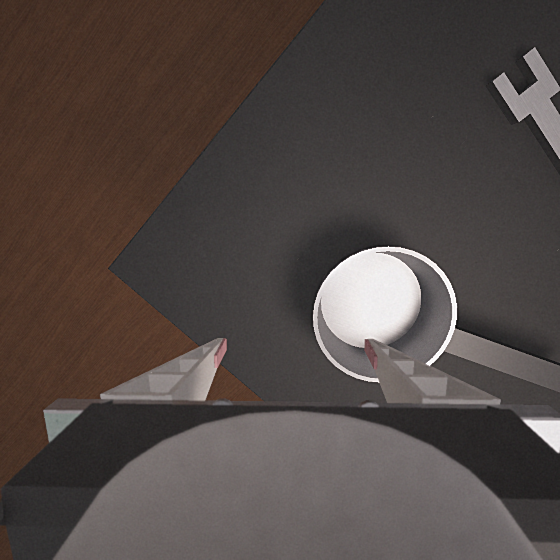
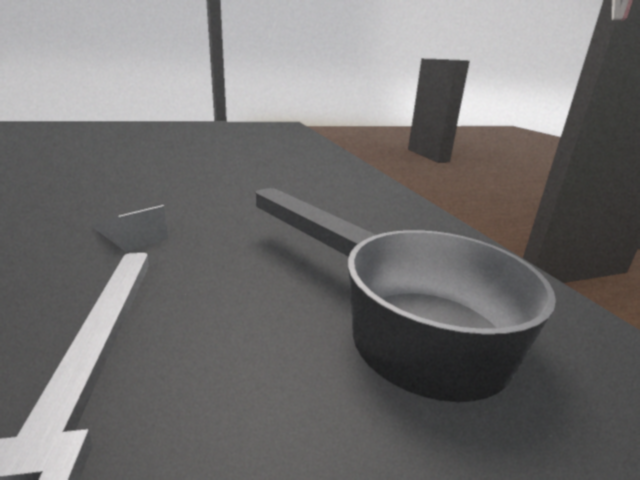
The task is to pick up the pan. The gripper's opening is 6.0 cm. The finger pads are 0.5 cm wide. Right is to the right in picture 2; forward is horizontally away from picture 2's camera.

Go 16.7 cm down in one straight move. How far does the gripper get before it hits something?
About 13.1 cm
